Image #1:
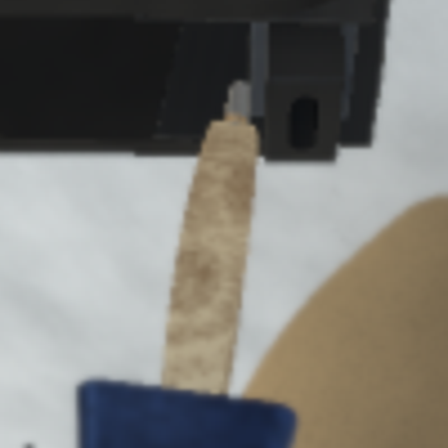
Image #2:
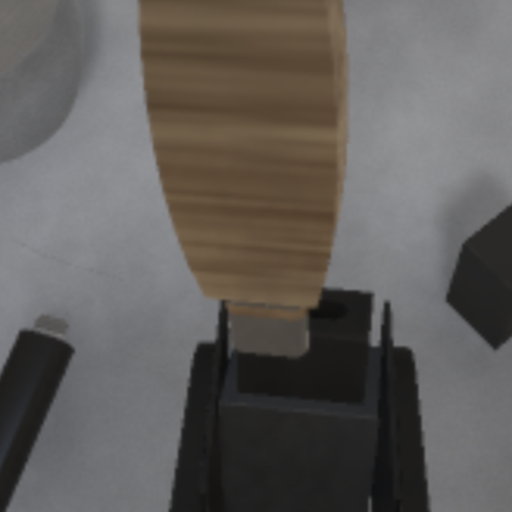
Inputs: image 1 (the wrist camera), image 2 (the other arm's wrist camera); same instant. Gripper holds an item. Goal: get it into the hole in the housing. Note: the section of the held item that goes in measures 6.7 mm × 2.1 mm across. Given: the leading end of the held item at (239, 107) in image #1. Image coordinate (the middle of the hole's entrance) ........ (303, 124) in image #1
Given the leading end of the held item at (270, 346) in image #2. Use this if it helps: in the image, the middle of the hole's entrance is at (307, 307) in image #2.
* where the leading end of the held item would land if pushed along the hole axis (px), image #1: (239, 104)
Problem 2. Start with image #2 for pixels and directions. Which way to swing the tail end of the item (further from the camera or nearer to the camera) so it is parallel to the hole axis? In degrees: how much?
further, 5 degrees
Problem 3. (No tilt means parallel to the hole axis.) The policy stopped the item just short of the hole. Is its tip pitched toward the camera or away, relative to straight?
Its tip is pitched away from the camera.
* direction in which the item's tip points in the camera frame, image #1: [0.15, -0.80, 0.58]
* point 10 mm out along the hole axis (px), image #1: (304, 204)
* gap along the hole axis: 0 mm
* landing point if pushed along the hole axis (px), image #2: (270, 349)
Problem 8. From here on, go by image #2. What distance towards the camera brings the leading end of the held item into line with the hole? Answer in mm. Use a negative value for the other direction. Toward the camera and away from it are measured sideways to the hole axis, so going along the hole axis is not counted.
-6
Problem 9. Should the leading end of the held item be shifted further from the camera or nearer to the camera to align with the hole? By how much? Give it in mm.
further, 6 mm
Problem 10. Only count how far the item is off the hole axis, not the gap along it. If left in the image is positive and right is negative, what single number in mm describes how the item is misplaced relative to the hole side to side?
+3 mm
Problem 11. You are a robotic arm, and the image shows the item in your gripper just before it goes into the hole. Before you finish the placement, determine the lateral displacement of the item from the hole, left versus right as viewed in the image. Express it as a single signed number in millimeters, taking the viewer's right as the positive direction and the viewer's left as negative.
-3 mm
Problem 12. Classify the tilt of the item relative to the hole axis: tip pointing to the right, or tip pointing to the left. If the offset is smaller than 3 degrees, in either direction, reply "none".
right
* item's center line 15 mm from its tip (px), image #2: (258, 207)
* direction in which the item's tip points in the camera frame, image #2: [0.04, 0.73, 0.68]
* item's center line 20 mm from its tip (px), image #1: (213, 266)
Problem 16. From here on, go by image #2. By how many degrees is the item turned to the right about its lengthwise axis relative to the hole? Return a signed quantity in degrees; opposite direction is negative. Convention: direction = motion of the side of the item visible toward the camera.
-3
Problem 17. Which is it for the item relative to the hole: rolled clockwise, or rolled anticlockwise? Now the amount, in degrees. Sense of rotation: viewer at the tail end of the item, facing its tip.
clockwise, 3 degrees
